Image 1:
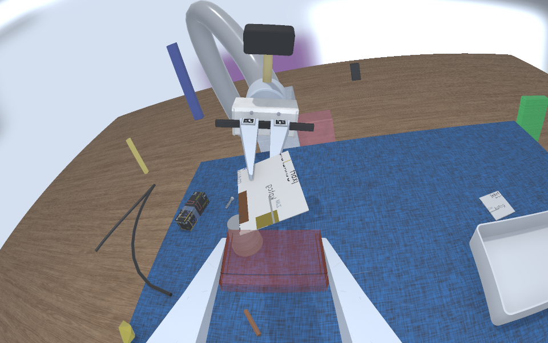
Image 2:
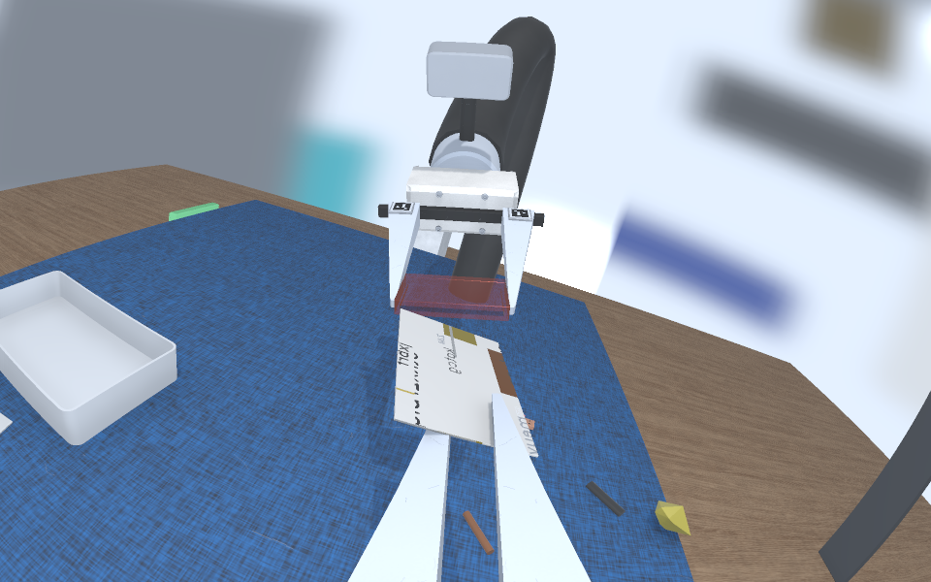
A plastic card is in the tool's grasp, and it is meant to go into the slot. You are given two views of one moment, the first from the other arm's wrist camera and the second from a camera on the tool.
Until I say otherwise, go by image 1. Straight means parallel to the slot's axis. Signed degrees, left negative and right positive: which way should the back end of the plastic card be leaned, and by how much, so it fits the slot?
+7°
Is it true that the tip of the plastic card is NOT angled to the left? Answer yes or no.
yes
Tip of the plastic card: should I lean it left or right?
Left.
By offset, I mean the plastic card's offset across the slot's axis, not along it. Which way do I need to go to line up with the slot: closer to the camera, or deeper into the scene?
Closer to the camera.
